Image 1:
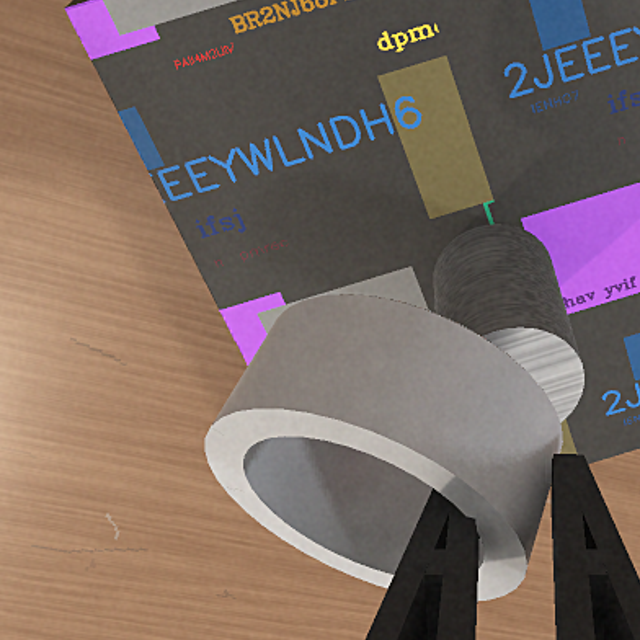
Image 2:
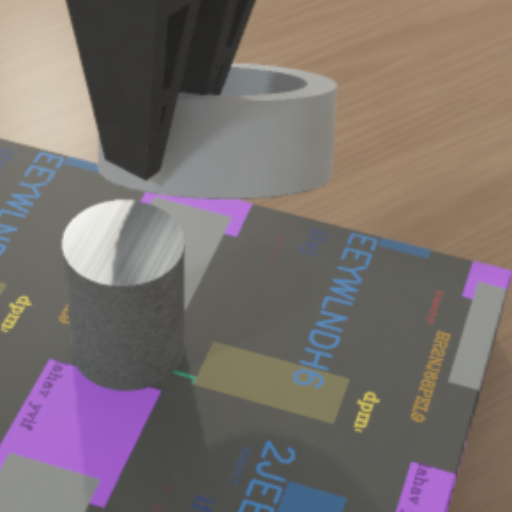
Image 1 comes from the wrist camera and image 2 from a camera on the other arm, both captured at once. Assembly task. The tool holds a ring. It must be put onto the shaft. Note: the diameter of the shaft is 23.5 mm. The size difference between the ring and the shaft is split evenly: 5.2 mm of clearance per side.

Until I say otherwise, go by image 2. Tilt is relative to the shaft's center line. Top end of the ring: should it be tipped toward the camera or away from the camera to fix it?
toward
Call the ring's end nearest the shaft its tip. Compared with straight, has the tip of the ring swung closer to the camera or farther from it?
closer
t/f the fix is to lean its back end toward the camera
true
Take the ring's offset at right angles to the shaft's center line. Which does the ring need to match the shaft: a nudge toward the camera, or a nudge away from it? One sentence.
It needs a nudge toward the camera.
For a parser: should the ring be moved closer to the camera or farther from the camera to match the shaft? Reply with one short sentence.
It should be moved closer to the camera.
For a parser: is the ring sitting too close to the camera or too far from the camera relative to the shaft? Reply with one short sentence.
It is too far from the camera.
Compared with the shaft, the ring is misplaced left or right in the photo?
Right
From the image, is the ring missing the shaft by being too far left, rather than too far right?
No
